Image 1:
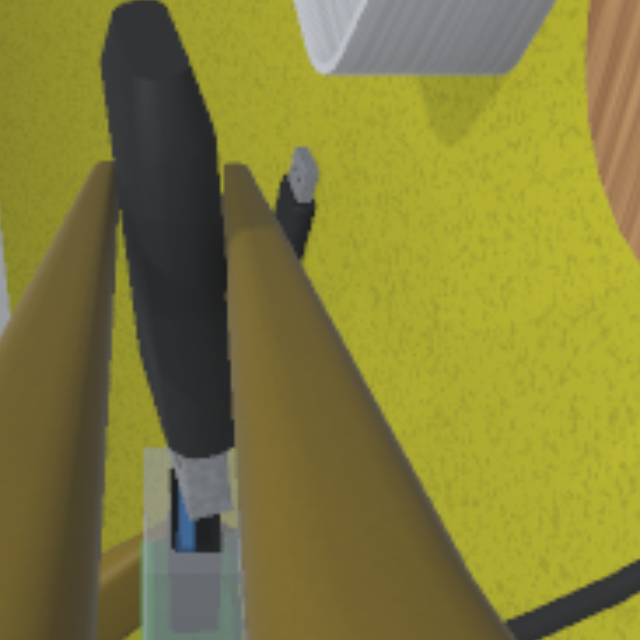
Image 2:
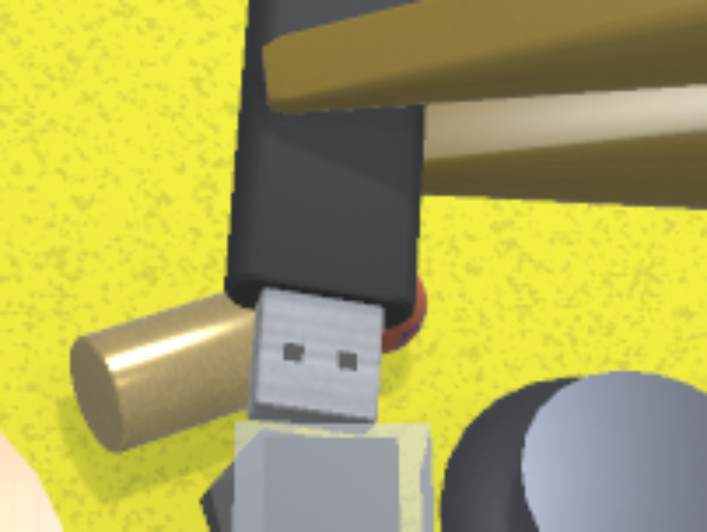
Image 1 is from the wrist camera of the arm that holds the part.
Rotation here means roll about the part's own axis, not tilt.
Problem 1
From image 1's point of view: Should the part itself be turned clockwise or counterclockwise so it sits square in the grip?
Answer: Clockwise
